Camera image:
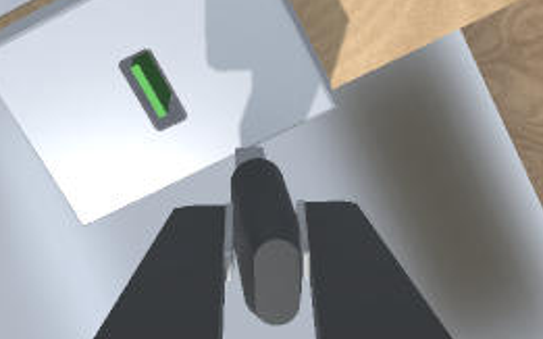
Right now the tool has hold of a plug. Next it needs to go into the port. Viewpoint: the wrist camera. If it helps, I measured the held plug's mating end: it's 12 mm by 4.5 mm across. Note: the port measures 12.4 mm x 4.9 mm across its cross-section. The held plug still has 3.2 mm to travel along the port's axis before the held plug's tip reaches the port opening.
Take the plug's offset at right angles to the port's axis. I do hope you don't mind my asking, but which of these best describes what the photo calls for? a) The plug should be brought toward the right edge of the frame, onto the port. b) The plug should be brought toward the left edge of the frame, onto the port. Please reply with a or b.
b

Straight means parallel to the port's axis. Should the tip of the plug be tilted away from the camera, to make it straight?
No

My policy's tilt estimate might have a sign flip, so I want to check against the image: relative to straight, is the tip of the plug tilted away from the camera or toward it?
The tip is tilted away from the camera.

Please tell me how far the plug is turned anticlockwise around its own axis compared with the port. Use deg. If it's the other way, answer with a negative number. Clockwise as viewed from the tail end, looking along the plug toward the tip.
-25

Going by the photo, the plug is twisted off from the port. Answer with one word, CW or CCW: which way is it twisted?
CW

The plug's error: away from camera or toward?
Away from the camera.

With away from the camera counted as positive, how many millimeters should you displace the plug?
-12.4 mm

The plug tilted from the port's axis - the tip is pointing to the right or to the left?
left

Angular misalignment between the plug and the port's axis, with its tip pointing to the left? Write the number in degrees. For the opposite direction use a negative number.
5
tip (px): (249, 181)
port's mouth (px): (153, 90)
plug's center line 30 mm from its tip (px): (271, 260)
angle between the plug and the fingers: 6°
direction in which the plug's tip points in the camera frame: [-0.11, -0.38, 0.92]
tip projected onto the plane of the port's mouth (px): (249, 173)
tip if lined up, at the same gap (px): (151, 97)
